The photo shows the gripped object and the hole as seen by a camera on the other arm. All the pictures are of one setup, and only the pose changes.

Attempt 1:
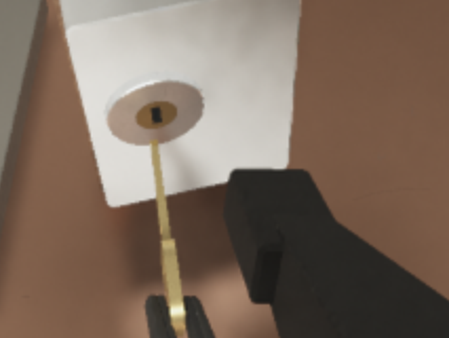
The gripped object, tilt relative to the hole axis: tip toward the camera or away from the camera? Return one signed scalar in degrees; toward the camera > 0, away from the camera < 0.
13

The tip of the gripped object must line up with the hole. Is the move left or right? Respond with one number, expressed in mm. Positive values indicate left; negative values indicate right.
-3.0
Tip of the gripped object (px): [153, 141]
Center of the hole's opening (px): [156, 115]
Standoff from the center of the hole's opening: 8.3 mm

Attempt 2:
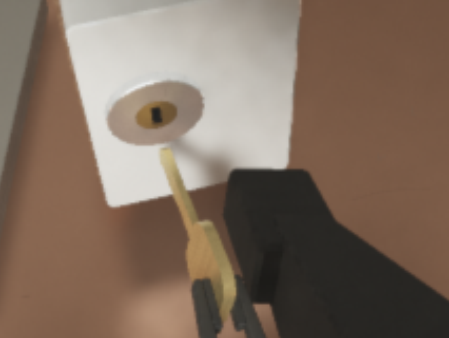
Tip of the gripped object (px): [162, 149]
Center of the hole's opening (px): [156, 115]
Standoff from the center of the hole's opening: 5.4 mm

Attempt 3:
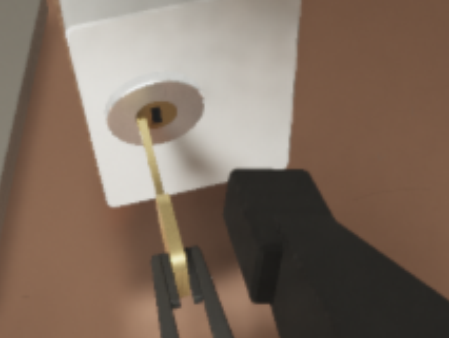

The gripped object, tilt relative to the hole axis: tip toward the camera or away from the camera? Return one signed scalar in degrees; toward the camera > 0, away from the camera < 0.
0

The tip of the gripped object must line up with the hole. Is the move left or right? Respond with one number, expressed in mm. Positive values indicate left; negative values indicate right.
-5.0
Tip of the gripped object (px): [141, 119]
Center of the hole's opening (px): [156, 115]
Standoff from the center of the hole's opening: 0.5 mm

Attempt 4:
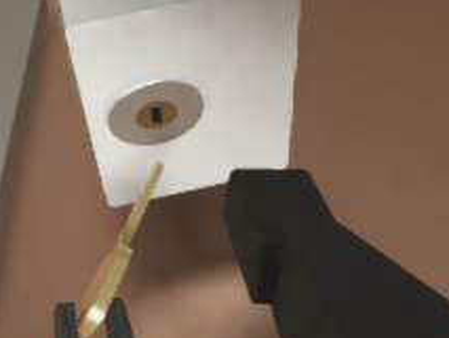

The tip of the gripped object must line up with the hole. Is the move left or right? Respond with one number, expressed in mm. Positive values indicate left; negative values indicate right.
-2.7
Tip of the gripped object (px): [160, 162]
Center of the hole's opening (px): [156, 115]
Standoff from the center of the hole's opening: 17.7 mm

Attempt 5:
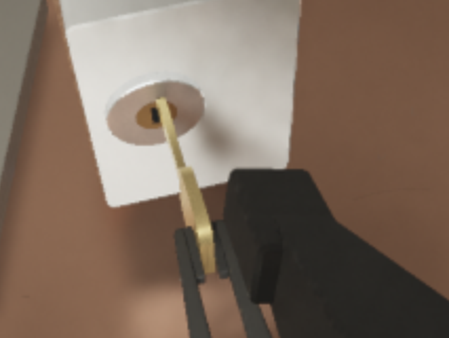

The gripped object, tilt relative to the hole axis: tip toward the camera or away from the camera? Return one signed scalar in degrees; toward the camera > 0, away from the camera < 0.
-3

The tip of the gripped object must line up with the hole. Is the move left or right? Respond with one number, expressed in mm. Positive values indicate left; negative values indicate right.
2.3
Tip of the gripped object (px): [159, 100]
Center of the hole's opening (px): [156, 115]
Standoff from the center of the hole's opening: 0.2 mm

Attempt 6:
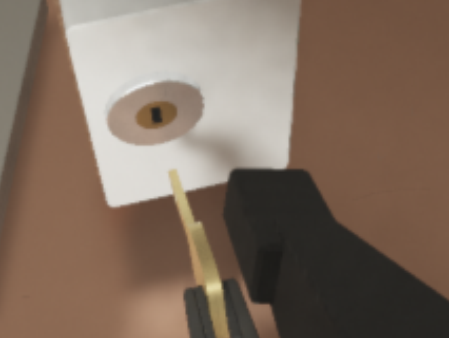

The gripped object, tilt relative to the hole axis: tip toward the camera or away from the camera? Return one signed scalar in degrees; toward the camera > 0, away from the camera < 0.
-18
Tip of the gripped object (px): [172, 173]
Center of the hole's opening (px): [156, 115]
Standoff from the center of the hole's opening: 19.4 mm
